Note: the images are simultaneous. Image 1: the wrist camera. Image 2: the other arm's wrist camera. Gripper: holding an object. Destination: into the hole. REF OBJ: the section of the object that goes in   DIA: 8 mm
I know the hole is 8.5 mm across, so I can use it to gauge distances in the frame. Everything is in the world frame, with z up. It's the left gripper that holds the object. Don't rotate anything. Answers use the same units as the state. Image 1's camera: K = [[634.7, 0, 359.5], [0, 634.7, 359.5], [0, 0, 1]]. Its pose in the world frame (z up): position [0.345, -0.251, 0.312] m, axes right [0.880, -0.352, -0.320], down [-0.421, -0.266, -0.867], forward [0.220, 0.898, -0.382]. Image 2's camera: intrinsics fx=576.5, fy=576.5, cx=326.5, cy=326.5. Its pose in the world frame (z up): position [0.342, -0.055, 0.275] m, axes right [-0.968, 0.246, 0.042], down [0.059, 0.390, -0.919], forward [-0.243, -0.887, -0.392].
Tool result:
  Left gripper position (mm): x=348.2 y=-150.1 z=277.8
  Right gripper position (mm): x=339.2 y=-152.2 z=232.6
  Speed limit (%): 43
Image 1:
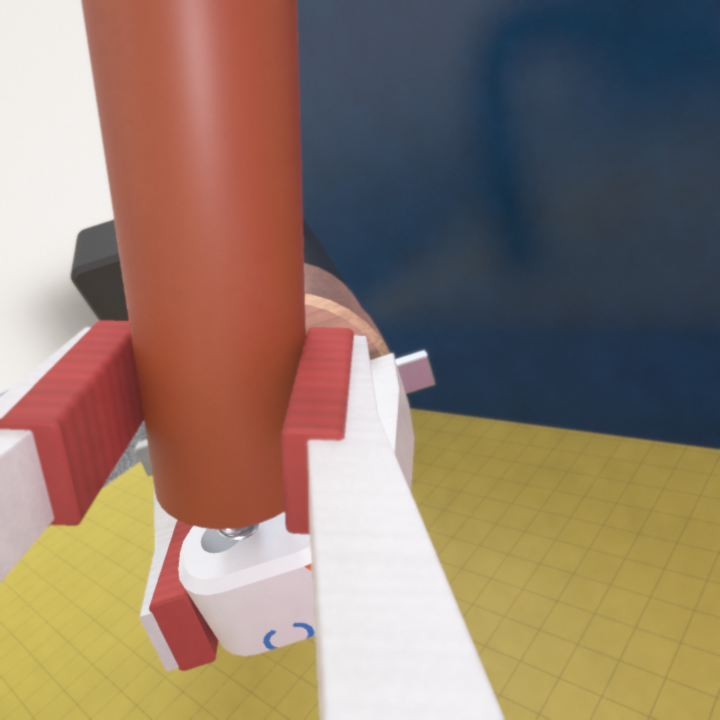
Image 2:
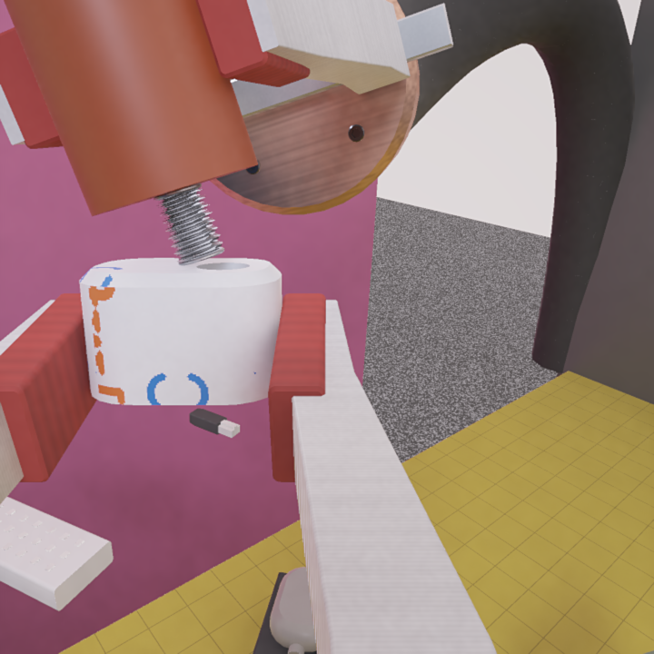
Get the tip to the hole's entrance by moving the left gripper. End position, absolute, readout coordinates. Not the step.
x=345.0 y=-148.6 z=276.8
